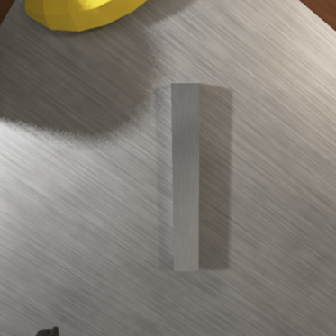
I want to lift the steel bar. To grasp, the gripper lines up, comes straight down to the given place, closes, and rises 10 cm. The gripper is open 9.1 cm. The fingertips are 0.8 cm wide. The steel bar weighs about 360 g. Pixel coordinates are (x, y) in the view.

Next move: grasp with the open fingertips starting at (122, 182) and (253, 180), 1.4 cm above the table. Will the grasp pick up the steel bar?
Yes.
